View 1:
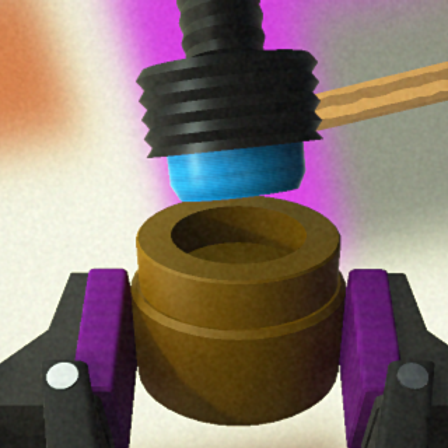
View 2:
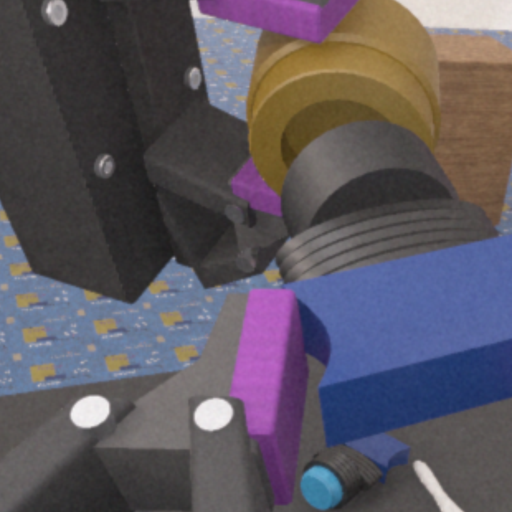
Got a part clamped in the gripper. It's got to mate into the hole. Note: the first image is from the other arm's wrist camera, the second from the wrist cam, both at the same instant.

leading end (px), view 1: [239, 193]
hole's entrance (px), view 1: [238, 232]
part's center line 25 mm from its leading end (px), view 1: [222, 30]
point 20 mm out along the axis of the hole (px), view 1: [238, 111]
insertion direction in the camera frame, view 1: [-0.01, 0.84, 0.54]
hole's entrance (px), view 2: [342, 152]
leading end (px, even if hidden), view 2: [350, 174]
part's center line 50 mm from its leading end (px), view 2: [446, 358]
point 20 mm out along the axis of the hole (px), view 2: [336, 225]
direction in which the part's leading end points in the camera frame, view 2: [-0.35, -0.67, 0.66]
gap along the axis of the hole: 6.1 mm
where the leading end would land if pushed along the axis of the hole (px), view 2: [352, 153]
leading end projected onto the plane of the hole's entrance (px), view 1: [239, 228]
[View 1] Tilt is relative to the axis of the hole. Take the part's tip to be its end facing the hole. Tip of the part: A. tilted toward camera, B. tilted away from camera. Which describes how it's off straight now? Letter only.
A
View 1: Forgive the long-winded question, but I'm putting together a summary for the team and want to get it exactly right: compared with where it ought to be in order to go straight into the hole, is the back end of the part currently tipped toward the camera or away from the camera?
Away
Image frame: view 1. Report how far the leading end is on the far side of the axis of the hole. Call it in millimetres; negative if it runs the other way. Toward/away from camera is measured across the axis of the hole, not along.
1.8
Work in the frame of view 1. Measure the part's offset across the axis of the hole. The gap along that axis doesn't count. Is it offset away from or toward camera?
Away
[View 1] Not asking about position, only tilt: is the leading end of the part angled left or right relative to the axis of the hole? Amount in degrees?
right, 6°
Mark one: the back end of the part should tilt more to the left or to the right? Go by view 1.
right
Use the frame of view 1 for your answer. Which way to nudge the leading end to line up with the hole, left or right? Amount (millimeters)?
left, 0.2 mm
